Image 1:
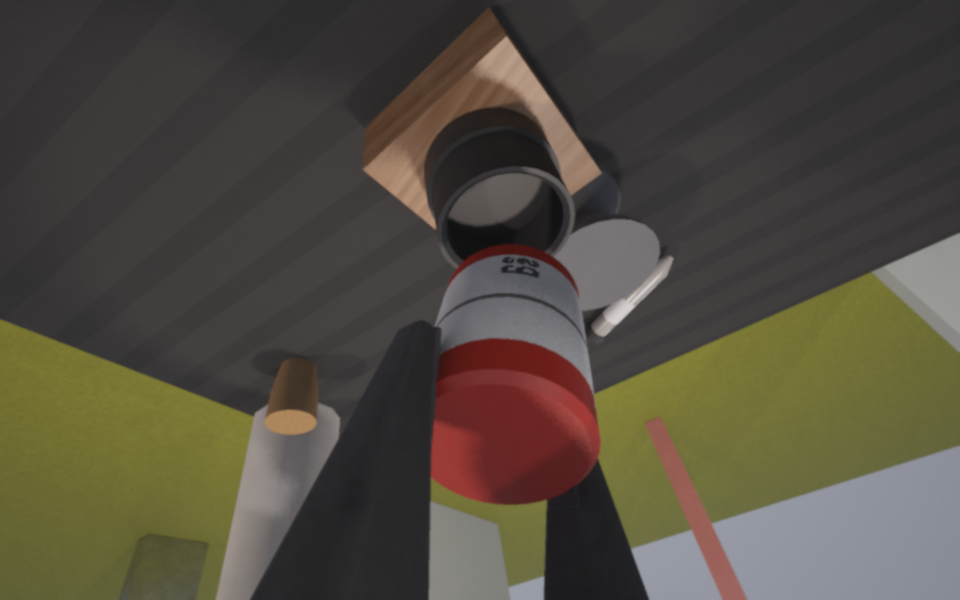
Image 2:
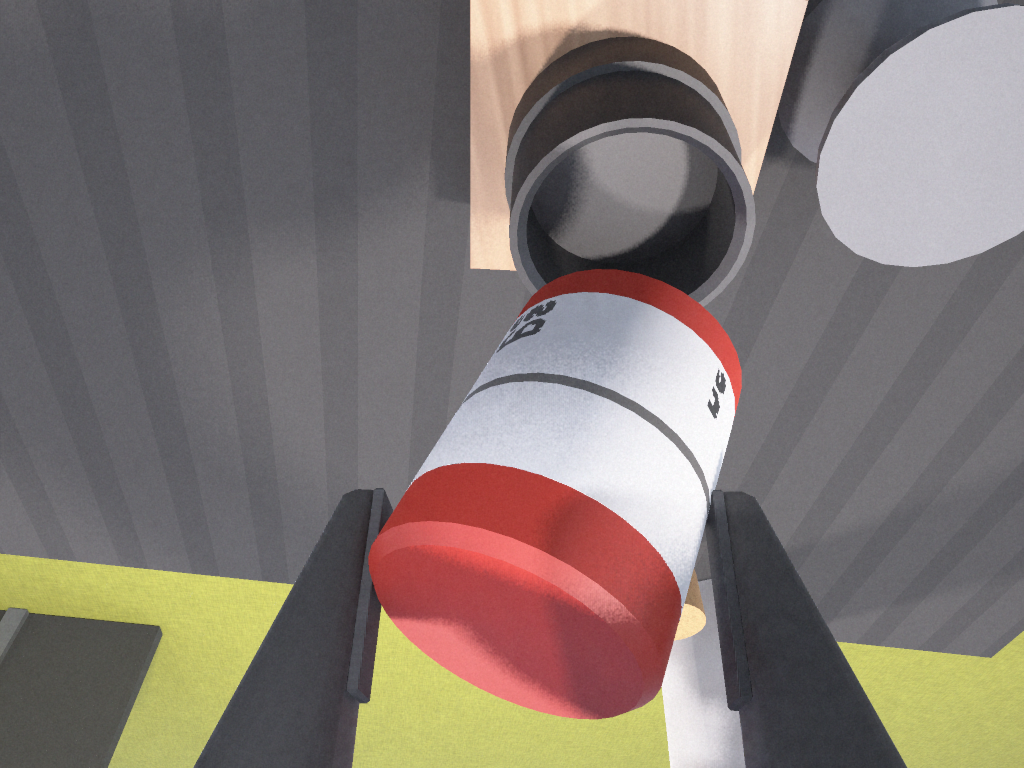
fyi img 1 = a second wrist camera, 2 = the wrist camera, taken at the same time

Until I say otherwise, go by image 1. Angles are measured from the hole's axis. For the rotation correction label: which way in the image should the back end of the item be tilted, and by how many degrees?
Right, 10°
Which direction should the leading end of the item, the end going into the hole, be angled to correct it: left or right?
left
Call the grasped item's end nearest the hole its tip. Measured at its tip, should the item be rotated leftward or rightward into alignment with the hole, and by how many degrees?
Leftward, 10°
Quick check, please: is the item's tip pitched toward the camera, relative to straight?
No
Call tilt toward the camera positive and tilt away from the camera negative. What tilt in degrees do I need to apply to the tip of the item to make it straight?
+18°
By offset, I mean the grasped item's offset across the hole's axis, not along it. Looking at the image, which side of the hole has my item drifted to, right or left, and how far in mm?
Left, 5 mm
